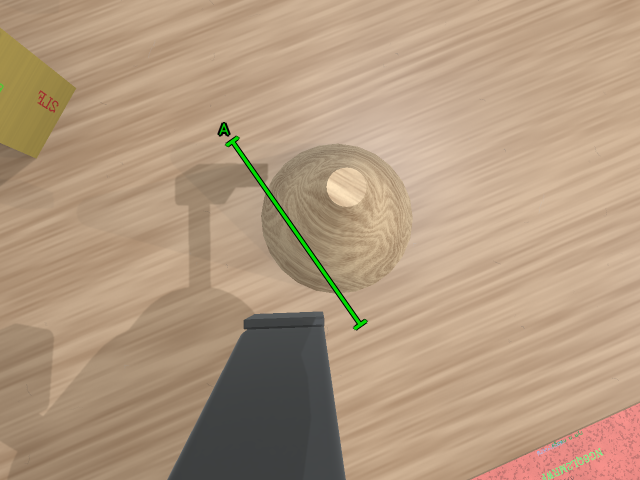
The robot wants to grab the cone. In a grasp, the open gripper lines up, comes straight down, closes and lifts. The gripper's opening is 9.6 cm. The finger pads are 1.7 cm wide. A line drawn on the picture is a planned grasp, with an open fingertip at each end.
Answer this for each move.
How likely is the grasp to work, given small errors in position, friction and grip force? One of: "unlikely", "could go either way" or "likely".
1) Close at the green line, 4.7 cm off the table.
unlikely
